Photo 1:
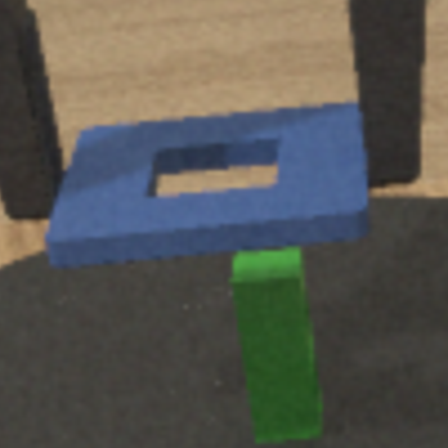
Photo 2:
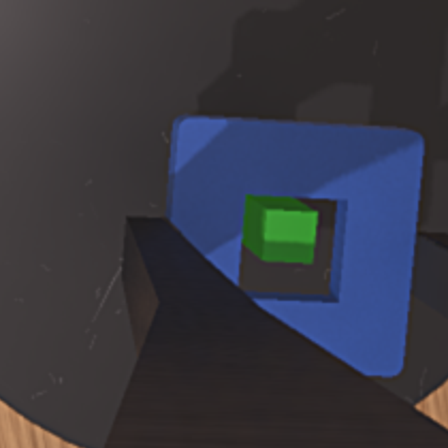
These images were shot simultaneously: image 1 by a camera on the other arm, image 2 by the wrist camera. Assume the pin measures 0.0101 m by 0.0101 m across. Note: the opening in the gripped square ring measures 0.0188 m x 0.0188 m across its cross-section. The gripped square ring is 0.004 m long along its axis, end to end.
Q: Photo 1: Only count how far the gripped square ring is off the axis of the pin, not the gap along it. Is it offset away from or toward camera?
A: Away

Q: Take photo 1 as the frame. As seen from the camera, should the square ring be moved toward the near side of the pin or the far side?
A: near

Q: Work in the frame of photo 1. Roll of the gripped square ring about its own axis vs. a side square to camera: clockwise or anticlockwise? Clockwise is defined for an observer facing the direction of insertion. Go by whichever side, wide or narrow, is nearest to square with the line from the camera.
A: clockwise

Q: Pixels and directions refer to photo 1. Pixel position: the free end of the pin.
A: (266, 264)

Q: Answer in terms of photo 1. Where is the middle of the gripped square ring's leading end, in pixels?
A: (218, 193)

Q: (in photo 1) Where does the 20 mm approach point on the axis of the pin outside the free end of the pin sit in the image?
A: (248, 139)

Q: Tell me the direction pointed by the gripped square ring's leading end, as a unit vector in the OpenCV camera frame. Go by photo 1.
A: [0.09, 0.88, 0.48]

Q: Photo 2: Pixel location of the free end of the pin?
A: (289, 236)

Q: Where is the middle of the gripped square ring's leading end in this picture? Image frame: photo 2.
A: (283, 242)

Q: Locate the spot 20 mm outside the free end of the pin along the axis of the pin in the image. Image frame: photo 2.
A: (332, 268)

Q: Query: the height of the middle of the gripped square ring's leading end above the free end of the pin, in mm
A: 11.5

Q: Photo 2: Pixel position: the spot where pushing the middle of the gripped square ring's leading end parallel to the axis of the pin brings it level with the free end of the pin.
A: (262, 225)

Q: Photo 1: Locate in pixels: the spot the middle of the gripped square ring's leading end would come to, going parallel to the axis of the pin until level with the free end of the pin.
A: (229, 263)

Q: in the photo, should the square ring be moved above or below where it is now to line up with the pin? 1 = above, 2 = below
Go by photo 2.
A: 2

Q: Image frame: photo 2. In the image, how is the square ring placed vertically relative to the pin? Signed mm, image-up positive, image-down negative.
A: +2.3 mm
